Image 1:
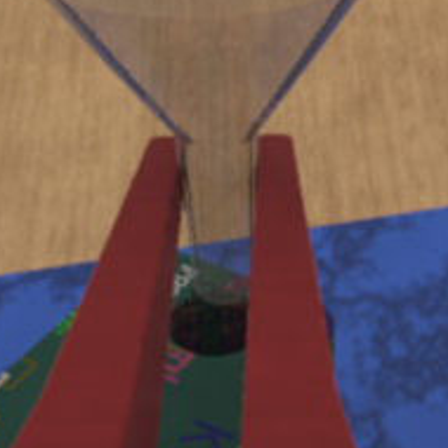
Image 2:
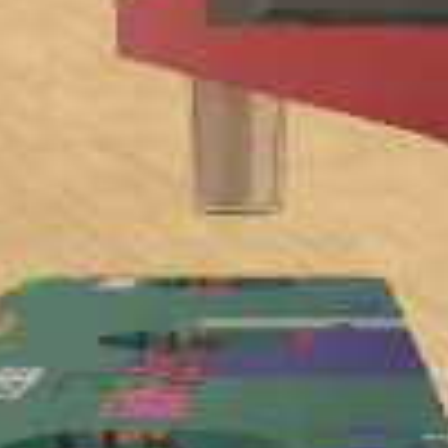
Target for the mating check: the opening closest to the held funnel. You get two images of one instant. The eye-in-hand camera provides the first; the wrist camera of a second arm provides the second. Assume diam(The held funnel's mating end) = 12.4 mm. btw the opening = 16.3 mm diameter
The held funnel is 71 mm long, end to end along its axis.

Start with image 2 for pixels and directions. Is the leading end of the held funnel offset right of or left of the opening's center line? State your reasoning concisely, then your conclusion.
Tip at (237, 212), opening at (224, 283)
Gap along the axis ≈ 7.7 mm
Pushed straight in, it lands at (238, 282)
Its miss has a component of 13.7 px right
Scale that way ≈ 9.18 px/mm
Offset = 13.7 / 9.18 = 1.5 mm
Final answer: right
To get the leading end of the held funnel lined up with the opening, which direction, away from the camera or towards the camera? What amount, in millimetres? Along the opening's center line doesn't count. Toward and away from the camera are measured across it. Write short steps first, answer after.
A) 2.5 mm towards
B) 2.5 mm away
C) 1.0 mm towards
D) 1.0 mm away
Image 2: tip at (237, 212), opening at (224, 283)
Image 1: tip at (225, 284), opening at (216, 321)
Let g be the gap along the axis, d the offset away from image 2's camera, and s the offset to the right in image 2
s ≈ 1.5 mm
In image 2 it looks 7.7 mm out along the axis: 1.0 g + 0.08 d = 7.7
In image 1 it looks 1.8 mm across the axis (right is positive): 0.56 d + 0.83 s = 1.8
Solving: g = 7.6 mm, d = 1.0 mm
Final answer: C
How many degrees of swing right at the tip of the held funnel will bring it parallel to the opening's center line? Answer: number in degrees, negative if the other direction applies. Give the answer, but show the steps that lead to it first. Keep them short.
Tip at (237, 212)
10 mm back along its center line: (237, 119)
If it were straight, that would be at (237, 119)
The difference has a component of 0.1 px right
At about 9.25 px/mm, that's 0.1 / 9.25 = 0.0 mm
Its rear end leans asin(0.0 / 10) = 0° that way
Final answer: 0
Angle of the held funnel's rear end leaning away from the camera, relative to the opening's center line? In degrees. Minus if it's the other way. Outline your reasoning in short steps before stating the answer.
If it were straight, the held funnel would be seen about 87° from end-on
It's seen about 87° from end-on
Its rear end leans 87 - 87 = 0°
Final answer: 0
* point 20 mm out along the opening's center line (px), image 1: (210, 223)
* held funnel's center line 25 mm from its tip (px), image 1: (218, 155)
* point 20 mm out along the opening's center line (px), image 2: (223, 97)
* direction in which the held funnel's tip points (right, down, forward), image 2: [0.00, 0.99, 0.14]
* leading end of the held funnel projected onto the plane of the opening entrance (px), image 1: (227, 321)
